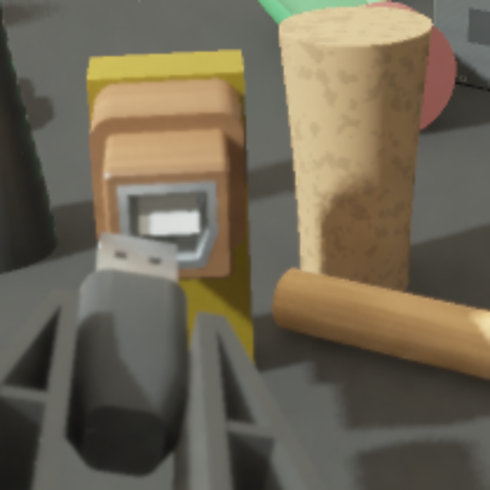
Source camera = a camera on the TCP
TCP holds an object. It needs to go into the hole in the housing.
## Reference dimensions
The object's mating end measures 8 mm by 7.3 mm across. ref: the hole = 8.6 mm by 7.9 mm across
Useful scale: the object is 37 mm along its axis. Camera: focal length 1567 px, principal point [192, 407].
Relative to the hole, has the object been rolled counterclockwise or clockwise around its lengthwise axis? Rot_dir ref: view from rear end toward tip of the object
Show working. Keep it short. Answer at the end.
Across its tip, its midline runs from [95, 263] to [170, 275]
Matched to the hole, that would run from [95, 271] to [171, 267]
So it's rolled about 13° clockwise
So: clockwise
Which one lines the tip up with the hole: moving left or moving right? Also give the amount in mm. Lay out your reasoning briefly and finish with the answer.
Tip at [133, 269], hole at [168, 227]
Gap along the axis ≈ 6.0 mm
Pushed straight in, it lands at [134, 247]
Its miss has a component of 33.8 px left
Scale that way ≈ 9.21 px/mm
Offset = 33.8 / 9.21 = 3.7 mm
So: right, 3.7 mm
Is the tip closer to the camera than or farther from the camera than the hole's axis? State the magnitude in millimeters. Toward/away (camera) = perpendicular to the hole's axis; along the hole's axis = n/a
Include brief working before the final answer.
Tip at [133, 269], hole at [168, 227]
Gap along the axis ≈ 6.0 mm
Pushed straight in, it lands at [134, 247]
Its miss has a component of 21.9 px farther from the camera
Scale that way ≈ 8.6 px/mm
Offset = 21.9 / 8.6 = 2.5 mm
So: farther, 2.5 mm
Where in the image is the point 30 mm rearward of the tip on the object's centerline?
[125, 401]
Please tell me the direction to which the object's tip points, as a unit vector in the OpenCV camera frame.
[-0.01, -0.47, 0.88]
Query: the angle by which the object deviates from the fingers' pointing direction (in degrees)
0 degrees
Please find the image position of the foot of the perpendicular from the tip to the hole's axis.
[168, 247]
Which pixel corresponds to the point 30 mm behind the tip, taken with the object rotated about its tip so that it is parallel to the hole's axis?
[125, 401]
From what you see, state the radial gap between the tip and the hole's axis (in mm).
4.5 mm
